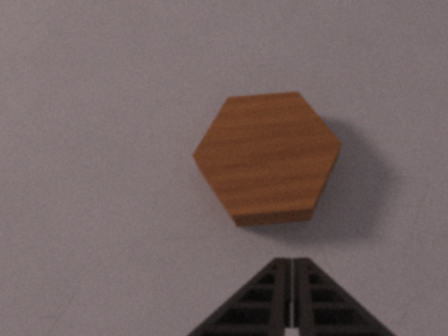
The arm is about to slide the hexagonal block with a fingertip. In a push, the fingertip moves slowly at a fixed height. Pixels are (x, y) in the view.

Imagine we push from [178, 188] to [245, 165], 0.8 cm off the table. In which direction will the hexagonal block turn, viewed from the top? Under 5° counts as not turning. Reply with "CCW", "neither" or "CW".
neither
